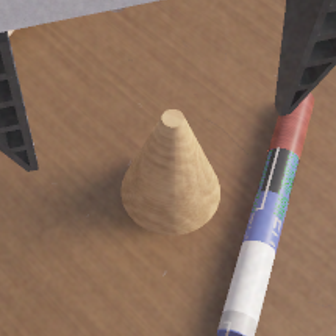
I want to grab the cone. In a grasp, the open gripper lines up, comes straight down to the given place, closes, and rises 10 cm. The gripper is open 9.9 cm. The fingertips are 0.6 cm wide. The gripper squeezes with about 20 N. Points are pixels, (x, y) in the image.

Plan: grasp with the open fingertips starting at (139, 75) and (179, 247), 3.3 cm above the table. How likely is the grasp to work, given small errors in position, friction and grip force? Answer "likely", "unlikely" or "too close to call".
too close to call
